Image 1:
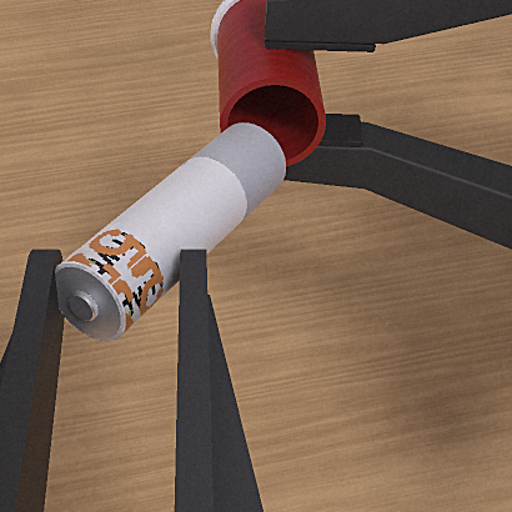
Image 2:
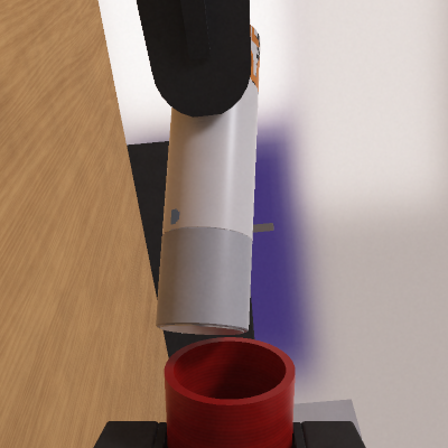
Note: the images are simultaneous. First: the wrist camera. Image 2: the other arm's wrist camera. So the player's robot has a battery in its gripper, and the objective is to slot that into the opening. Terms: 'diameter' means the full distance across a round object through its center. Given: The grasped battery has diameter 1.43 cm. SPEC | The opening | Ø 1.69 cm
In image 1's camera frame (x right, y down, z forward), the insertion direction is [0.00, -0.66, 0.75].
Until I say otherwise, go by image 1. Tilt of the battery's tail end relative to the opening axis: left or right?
left

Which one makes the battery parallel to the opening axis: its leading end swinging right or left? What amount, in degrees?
32° left

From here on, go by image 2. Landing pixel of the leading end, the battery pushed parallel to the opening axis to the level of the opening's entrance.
(202, 355)

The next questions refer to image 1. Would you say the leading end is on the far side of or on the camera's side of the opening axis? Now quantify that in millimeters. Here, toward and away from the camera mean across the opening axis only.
3.8 mm to the far side

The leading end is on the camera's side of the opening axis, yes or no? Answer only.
no

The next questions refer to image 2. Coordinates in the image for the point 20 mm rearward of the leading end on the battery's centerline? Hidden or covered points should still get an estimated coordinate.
(209, 206)

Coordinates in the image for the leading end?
(202, 330)

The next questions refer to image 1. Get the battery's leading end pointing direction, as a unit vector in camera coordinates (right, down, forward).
[0.54, -0.52, 0.66]

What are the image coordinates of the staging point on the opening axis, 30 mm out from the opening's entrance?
(283, 225)

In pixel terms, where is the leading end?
(253, 157)

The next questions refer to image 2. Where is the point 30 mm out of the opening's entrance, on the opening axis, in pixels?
(229, 168)

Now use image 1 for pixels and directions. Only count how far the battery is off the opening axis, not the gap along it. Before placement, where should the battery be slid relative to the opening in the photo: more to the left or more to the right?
It should be slid more to the right.

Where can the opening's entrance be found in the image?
(272, 125)

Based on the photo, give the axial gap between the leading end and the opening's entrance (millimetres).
4.3

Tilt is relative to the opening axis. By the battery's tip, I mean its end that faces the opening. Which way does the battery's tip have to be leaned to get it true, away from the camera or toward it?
Toward

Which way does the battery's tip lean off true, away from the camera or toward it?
Away

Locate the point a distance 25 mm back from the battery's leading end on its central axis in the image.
(178, 223)

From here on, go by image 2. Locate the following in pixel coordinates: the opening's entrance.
(229, 367)

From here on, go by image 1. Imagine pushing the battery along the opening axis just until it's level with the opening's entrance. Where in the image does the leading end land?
(252, 144)
